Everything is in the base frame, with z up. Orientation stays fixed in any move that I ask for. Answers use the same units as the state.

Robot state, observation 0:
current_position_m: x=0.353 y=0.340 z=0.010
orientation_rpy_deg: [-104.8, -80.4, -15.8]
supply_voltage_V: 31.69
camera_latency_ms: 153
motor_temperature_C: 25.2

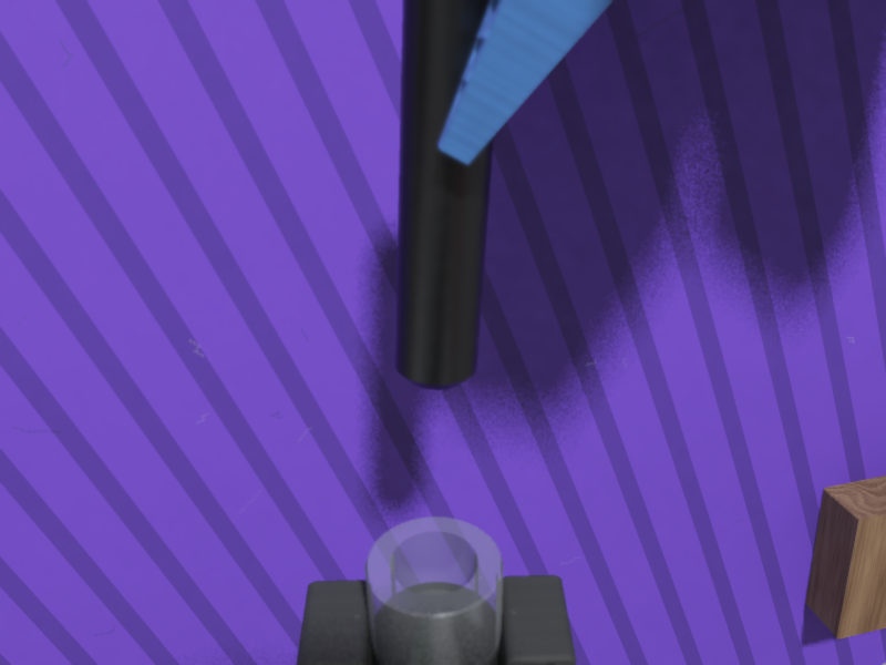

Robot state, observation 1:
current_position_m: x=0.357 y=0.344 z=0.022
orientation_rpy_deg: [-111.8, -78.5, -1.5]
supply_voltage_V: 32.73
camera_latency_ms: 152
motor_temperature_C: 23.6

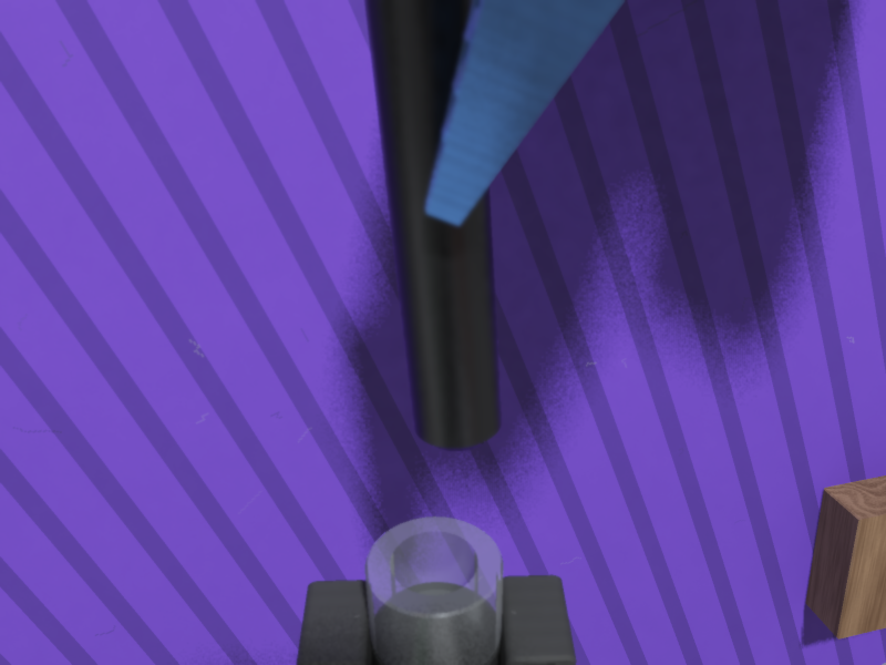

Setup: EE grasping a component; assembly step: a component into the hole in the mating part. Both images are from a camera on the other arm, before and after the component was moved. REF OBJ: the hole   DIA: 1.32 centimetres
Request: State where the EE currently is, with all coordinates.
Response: x=0.357 y=0.344 z=0.022
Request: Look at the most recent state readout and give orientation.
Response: [-111.8, -78.5, -1.5]
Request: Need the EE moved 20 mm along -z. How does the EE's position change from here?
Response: x=0.000 y=0.000 z=-0.020
